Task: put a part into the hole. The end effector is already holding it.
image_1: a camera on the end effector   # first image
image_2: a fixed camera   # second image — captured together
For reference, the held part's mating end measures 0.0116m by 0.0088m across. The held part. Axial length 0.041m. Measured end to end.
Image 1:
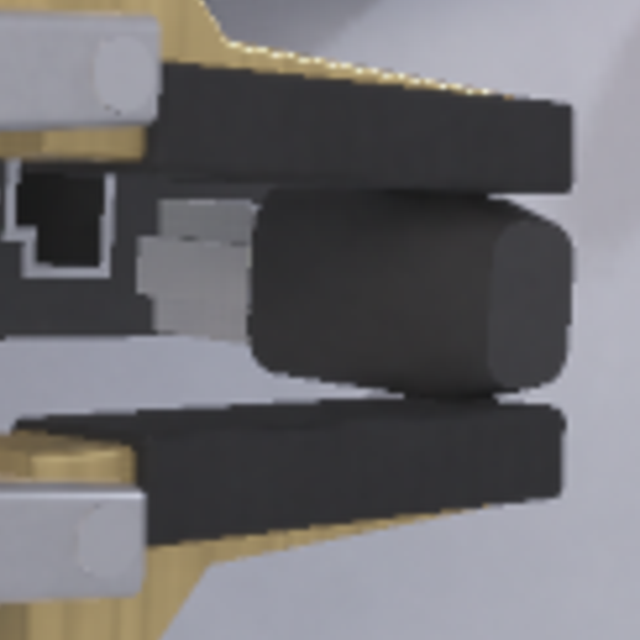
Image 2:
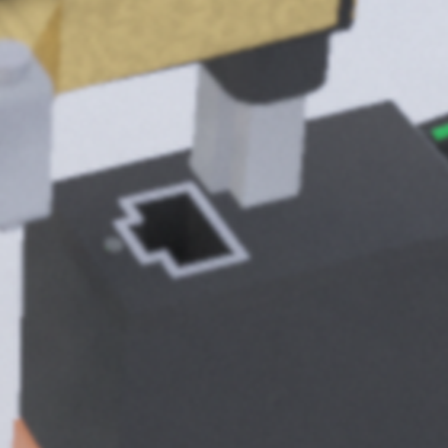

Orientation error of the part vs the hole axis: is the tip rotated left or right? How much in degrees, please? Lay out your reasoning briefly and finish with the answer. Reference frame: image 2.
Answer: Tip at [245, 170]
10 mm back along its center line: [251, 98]
If it were straight, that would be at [250, 98]
The difference has a component of 1.0 px right
At about 9.37 px/mm, that's 1.0 / 9.37 = 0.1 mm
Its back end leans asin(0.1 / 10) = 1° that way, so its tip points left
So: 1° left
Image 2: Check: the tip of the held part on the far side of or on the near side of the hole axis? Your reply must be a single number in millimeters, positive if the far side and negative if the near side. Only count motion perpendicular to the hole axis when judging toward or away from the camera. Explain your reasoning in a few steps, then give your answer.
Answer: Image 2: tip at [245, 170], hole at [183, 229]
Image 1: tip at [185, 264], hole at [71, 198]
Let g be the gap along the axis, d the offset away from image 2's camera, and s the offset to the right in image 2
s ≈ 6.5 mm
In image 2 it looks 6.9 mm out along the axis: 0.77 g + 0.64 d - 0.01 s = 6.9
In image 1 it looks 4.9 mm across the axis (down is positive): -0.9 d + 0.45 s = 4.9
Solving: g = 10.9 mm, d = -2.2 mm
So: -2.2
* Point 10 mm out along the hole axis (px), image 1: [139, 204]
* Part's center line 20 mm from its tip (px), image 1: [341, 282]
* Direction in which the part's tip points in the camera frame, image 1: [-0.77, -0.07, 0.64]
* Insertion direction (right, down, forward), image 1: [-0.76, -0.06, 0.65]
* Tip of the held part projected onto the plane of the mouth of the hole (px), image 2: [240, 247]
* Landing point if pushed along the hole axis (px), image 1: [109, 256]
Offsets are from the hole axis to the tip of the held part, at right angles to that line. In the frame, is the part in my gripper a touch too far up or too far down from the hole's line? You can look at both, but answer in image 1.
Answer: down
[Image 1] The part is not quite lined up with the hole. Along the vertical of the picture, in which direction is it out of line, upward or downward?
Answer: Downward
